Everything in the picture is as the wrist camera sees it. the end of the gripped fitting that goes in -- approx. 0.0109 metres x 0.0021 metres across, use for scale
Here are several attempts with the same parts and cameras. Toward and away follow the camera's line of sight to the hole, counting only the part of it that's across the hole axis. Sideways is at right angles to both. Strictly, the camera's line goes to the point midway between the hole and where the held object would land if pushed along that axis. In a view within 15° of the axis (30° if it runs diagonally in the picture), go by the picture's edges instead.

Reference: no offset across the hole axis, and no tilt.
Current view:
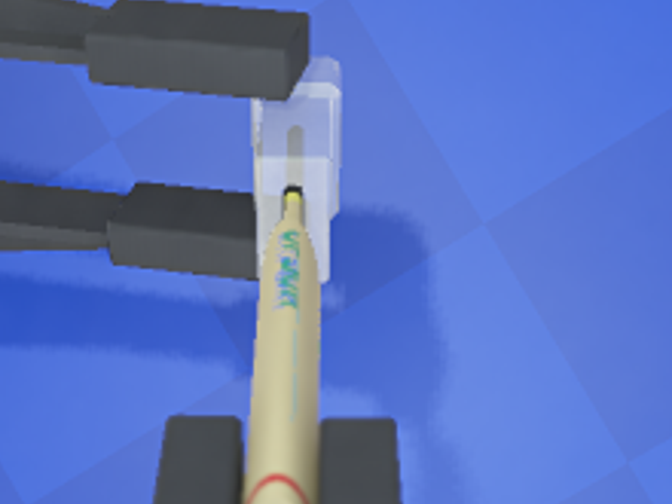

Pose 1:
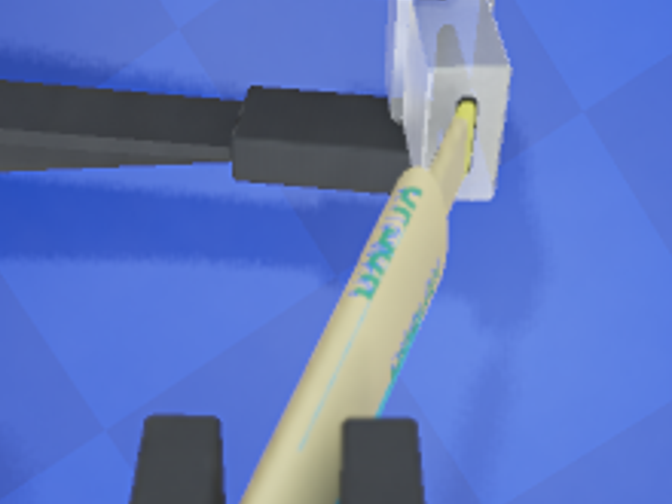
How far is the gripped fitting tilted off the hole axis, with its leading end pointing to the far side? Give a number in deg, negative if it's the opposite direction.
-2.9
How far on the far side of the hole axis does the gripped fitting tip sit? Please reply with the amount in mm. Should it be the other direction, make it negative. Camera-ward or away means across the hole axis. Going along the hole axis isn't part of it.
-1.4
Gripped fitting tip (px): (466, 133)
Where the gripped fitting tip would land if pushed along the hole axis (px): (464, 127)
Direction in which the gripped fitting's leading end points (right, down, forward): [0.36, -0.80, 0.48]
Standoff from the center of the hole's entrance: 1.3 mm

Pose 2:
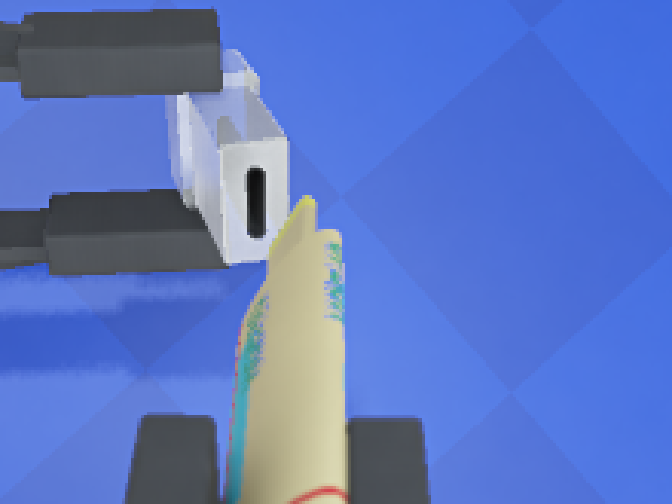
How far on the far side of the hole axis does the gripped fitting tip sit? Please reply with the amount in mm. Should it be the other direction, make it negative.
-1.5
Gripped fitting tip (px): (291, 224)
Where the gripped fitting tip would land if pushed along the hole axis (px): (268, 185)
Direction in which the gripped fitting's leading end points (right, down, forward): [0.00, -0.66, 0.75]
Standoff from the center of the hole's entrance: 12.4 mm

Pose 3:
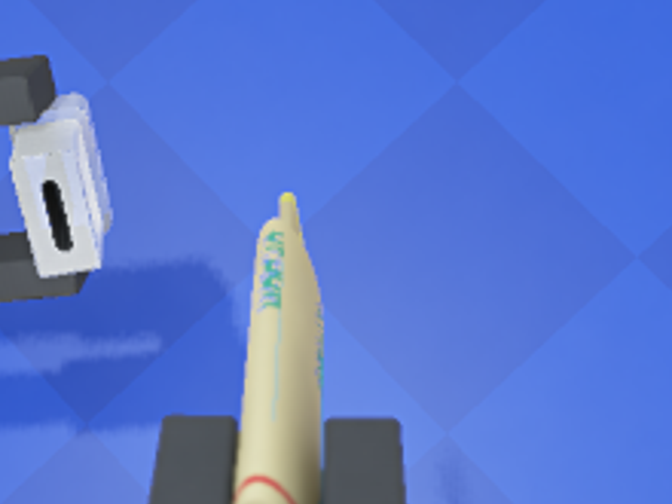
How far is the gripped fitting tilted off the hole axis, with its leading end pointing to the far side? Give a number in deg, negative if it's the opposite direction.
-9.4
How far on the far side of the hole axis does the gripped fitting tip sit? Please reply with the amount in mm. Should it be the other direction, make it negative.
-2.8
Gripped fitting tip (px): (293, 224)
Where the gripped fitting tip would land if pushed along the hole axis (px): (271, 171)
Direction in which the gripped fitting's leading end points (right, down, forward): [0.00, -0.66, 0.75]
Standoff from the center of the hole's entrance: 26.3 mm
